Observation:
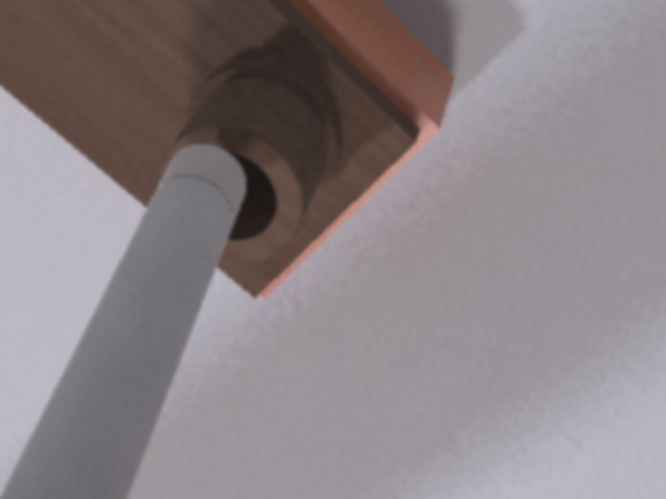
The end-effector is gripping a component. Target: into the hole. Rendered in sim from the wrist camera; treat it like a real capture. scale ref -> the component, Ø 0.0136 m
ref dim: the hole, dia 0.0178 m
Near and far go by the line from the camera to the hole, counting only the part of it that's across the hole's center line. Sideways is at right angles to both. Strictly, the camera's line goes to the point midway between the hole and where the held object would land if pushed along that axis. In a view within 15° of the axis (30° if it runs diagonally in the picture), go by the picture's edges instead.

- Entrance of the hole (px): (229, 197)
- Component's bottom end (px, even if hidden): (208, 177)
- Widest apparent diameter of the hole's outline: 99 px
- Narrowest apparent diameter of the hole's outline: 83 px
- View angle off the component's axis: 28.5 degrees
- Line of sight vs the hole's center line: 28.6 degrees
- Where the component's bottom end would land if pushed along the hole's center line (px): (223, 154)
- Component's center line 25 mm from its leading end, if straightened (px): (168, 240)
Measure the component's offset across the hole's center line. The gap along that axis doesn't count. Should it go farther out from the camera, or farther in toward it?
Farther out from the camera, 6.9 mm.
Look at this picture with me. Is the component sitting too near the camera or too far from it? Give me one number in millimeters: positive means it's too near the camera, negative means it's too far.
+6.9 mm
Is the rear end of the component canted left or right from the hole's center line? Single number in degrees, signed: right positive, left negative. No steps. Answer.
3.8
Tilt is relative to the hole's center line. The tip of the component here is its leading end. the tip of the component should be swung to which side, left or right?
right
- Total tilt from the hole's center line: 3.8 degrees
